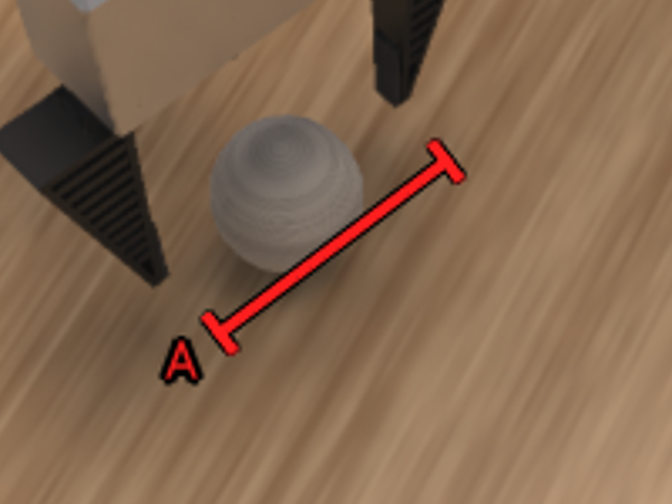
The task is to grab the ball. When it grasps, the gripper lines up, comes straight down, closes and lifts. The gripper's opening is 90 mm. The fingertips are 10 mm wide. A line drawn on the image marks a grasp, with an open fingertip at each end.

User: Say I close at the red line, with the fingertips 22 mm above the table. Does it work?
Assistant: No.
